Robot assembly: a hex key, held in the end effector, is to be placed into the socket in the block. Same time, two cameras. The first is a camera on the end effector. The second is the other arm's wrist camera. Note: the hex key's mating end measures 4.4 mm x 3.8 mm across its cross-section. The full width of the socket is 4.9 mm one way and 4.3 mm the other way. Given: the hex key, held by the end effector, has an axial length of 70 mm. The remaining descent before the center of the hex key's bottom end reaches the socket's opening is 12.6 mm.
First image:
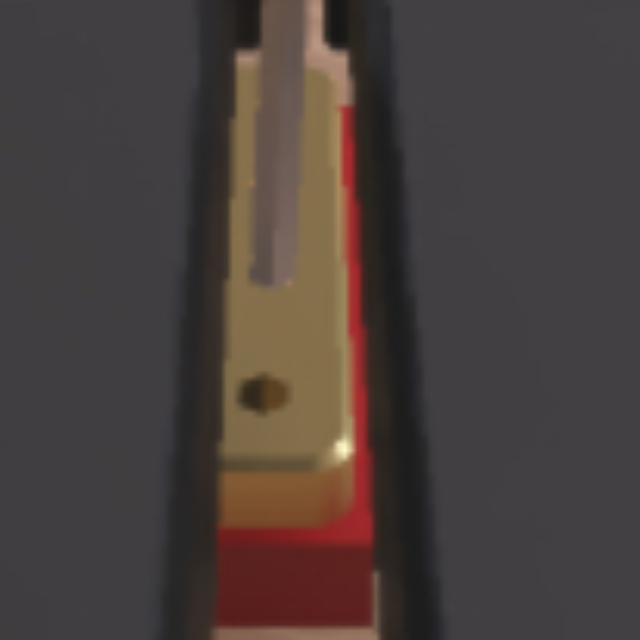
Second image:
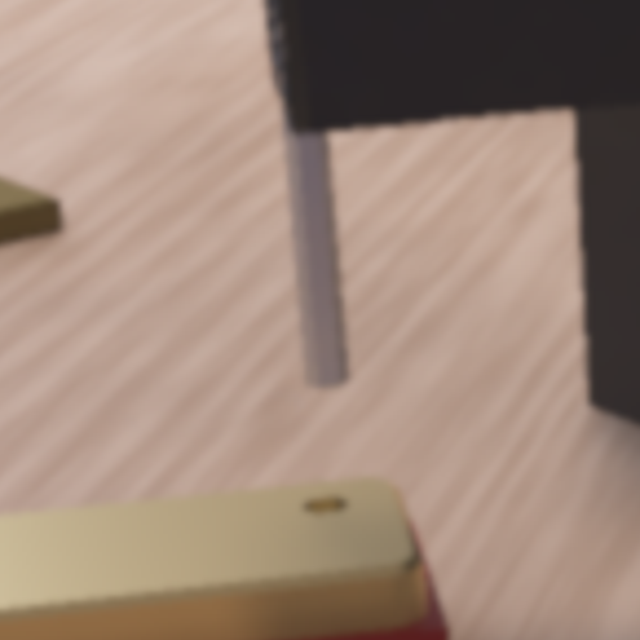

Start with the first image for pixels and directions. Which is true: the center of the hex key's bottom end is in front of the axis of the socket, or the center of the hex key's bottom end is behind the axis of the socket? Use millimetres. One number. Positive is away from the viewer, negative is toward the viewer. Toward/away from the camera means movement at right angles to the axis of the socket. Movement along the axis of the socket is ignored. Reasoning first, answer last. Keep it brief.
The first image: tip at (272, 275), socket at (262, 394)
The second image: tip at (328, 384), socket at (325, 505)
Let g be the gap along the axis, d the offset away from the first image's camera, and s the offset to the right in the first image
s ≈ 0.9 mm
In the first image it looks 8.8 mm out along the axis: 0.77 g + 0.64 d = 8.8
In the second image it looks 1.2 mm across the axis (right is positive): -1.0 d - 0.08 s = 1.2
Solving: g = 12.5 mm, d = -1.3 mm
Answer: -1.3

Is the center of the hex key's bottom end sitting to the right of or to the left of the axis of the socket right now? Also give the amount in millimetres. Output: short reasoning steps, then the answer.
Tip at (272, 275), socket at (262, 394)
Gap along the axis ≈ 12.6 mm
Pushed straight in, it lands at (273, 405)
Its miss has a component of 10.5 px to the right
Scale that way ≈ 11.82 px/mm
Offset = 10.5 / 11.82 = 0.9 mm
Answer: 0.9 mm right

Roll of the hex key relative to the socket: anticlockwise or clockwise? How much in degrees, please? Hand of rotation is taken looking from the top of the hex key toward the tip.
Can't tell exactly from this view: probably between 15 deg clockwise and 14 deg anticlockwise. I'd look again from closer, or from another side.

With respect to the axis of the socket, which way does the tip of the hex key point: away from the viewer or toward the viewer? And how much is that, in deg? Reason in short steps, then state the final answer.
If it were straight, the hex key would be seen about 53° from end-on
It's seen about 53° from end-on
Its top leans 53 - 53 = 0°
Answer: 0 deg

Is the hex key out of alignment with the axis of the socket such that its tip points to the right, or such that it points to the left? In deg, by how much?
3 deg left

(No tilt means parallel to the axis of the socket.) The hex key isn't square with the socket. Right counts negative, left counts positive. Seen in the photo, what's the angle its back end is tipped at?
-3°

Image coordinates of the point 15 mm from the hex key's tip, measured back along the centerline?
(279, 115)

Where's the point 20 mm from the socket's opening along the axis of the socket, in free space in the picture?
(260, 187)

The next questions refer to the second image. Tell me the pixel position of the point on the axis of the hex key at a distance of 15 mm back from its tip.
(315, 239)

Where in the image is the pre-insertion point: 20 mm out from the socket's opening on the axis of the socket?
(309, 318)

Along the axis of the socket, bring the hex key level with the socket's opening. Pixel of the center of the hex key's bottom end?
(337, 500)

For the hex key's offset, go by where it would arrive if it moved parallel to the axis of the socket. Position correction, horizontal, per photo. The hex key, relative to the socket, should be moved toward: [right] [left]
Left

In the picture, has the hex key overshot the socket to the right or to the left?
It has overshot to the right.
